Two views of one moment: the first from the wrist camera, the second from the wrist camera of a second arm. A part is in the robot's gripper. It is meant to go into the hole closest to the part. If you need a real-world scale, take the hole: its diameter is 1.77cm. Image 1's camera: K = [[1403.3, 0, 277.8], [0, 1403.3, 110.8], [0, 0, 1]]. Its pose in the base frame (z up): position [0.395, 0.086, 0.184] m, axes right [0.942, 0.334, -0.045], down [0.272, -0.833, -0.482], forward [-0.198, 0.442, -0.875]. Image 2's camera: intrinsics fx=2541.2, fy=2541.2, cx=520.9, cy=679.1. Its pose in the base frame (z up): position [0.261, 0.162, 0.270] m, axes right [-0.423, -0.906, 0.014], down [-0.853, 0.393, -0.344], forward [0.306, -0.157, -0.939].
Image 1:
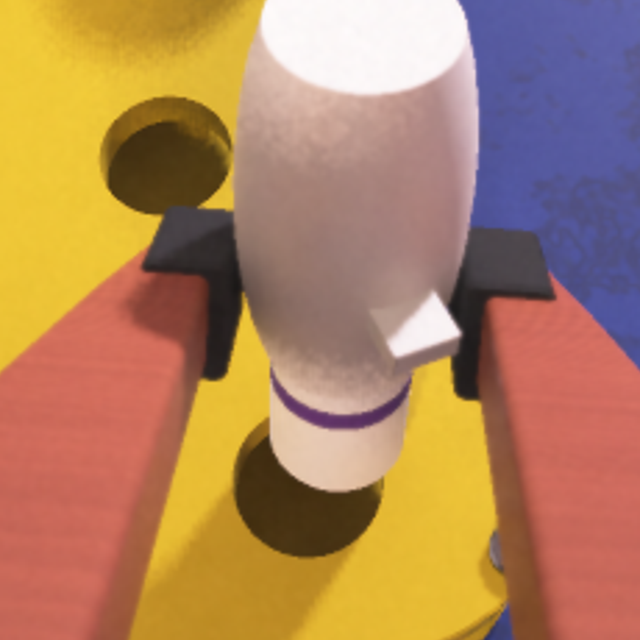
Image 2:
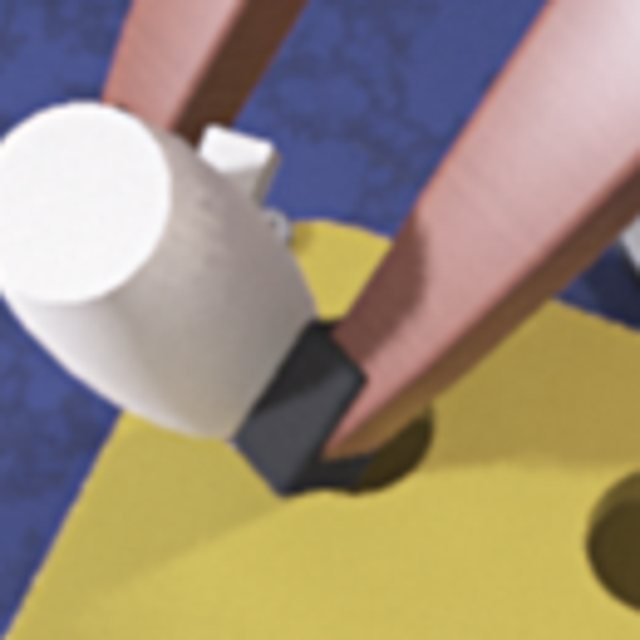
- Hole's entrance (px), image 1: (307, 479)
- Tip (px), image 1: (336, 434)
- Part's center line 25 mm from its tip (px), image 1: (345, 300)
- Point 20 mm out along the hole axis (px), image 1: (302, 431)
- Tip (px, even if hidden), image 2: (302, 410)
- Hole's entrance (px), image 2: (355, 422)
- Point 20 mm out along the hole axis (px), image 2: (345, 335)
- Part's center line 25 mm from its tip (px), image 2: (223, 339)
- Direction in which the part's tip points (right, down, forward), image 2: [0.23, 0.18, 0.96]
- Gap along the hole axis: 3.8 mm
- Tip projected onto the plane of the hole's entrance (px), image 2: (304, 426)
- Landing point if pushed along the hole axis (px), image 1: (336, 443)

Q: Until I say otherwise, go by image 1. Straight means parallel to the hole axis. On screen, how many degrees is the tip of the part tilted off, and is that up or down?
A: 17°, down

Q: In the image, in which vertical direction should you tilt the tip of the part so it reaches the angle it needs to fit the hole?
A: Up

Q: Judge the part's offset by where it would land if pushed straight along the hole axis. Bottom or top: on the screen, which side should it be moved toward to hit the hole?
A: bottom

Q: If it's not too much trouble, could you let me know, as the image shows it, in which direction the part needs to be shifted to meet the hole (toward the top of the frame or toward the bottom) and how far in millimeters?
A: Toward the bottom of the frame, 4.2 mm

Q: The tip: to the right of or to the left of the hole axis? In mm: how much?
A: 3.5 mm right

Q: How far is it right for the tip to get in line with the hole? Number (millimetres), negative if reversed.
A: -3.5

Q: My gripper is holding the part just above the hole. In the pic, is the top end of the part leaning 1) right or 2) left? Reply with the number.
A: 1

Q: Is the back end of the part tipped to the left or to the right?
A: right
